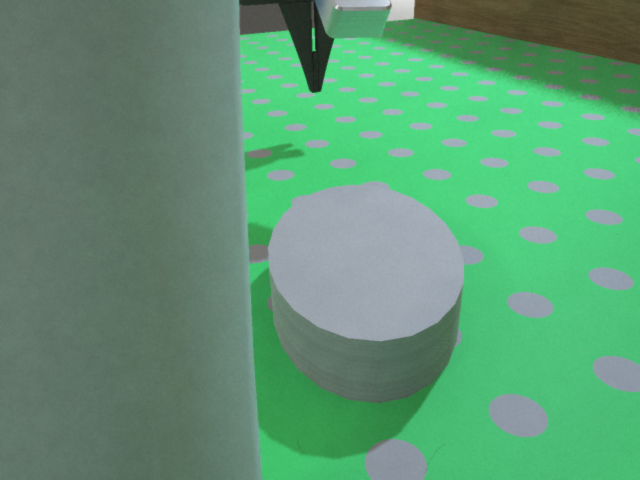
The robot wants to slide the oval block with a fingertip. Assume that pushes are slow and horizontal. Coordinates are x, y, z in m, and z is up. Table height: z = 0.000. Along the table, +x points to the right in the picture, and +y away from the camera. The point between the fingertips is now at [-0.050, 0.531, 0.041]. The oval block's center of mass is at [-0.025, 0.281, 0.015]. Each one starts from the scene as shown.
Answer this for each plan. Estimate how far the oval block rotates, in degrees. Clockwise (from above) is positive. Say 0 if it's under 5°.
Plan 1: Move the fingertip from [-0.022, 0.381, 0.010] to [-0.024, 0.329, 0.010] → 0
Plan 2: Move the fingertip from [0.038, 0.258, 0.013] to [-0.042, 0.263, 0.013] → 37
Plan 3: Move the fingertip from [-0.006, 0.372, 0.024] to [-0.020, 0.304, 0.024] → 0
